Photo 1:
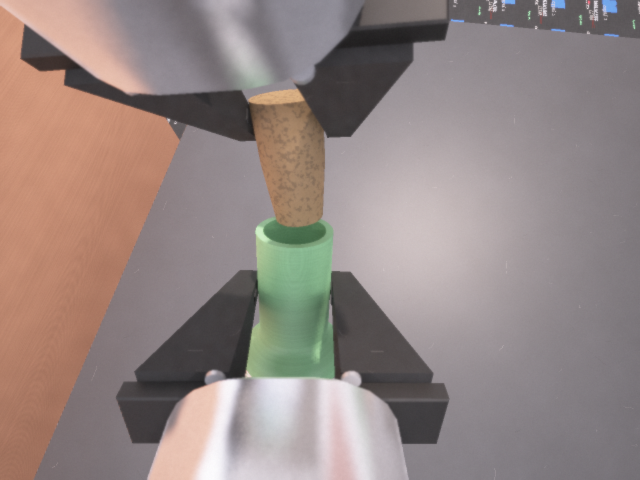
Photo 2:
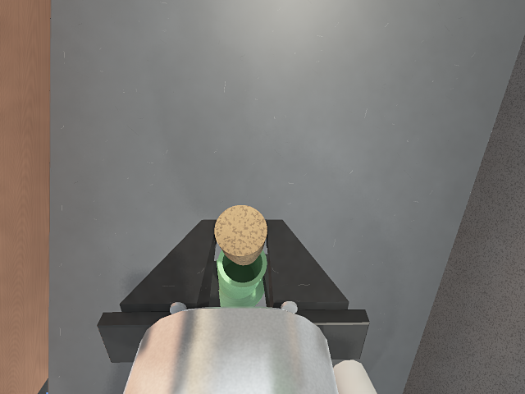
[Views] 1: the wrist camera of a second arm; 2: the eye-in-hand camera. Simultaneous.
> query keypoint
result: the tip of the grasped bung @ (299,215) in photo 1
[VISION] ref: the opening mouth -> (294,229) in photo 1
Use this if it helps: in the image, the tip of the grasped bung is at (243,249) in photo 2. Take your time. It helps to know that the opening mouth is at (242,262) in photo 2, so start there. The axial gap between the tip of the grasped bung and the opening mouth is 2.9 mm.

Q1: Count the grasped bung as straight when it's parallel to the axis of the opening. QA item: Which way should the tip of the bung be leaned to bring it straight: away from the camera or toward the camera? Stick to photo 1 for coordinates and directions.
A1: The tip should be leaned 3° toward the camera.

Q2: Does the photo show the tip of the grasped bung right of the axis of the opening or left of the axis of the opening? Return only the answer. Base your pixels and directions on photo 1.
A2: Right

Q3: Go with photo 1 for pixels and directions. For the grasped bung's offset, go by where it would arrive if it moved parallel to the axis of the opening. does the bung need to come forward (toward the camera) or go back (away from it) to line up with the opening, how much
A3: forward, 6 mm

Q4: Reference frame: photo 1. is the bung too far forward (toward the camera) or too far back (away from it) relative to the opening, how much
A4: too far back, 6 mm

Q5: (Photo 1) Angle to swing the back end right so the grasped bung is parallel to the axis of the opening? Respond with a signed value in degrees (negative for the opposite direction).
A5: 7
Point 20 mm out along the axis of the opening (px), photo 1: (295,178)
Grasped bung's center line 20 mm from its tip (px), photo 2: (242,242)
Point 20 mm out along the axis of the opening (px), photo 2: (245,253)
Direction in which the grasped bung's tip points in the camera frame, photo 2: [-0.02, 0.36, 0.93]
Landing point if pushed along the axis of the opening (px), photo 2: (243,251)
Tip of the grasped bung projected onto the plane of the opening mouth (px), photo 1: (299,222)

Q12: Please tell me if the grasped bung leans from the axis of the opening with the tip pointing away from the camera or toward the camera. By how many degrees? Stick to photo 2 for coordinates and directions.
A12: 5° away

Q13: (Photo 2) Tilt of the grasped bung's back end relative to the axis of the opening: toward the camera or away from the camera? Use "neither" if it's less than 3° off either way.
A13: Toward
